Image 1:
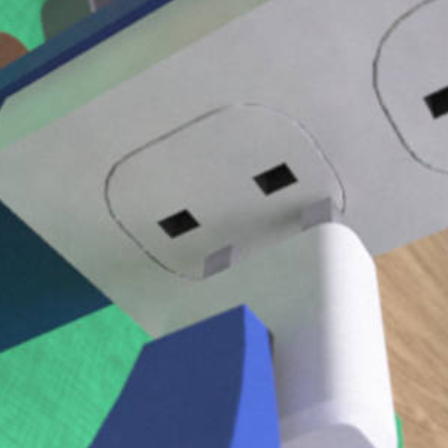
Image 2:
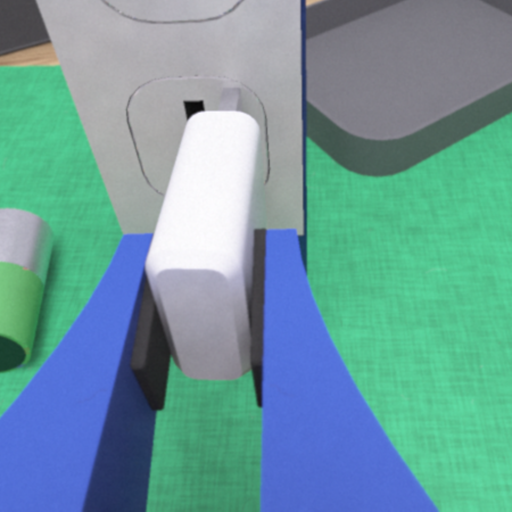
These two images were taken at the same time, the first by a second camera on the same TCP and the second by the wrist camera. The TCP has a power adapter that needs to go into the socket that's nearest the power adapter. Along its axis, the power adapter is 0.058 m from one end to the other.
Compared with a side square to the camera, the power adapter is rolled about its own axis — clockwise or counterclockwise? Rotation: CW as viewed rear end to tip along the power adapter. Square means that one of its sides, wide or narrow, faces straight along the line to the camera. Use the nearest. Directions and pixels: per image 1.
Counterclockwise
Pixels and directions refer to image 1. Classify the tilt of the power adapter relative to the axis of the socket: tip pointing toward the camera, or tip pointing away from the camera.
Away
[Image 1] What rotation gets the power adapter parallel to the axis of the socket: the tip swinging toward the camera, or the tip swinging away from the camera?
Toward
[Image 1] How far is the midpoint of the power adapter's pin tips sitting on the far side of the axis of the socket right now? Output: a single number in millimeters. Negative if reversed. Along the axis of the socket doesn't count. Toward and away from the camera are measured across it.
+4.9
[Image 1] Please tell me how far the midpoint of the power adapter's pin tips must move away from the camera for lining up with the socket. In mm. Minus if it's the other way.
-4.9
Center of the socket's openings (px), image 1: (225, 202)
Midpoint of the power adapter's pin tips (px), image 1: (271, 232)
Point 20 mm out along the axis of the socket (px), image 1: (214, 275)
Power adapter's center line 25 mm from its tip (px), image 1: (268, 319)
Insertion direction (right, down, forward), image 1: [-0.02, -0.74, 0.68]
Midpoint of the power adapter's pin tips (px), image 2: (237, 136)
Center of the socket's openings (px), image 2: (201, 146)
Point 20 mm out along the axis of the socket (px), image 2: (194, 203)
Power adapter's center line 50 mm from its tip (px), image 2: (209, 293)
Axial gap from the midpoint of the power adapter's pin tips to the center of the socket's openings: 1.2 mm
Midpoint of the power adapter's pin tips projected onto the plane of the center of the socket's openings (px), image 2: (237, 132)
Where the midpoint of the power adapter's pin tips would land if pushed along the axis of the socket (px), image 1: (272, 228)
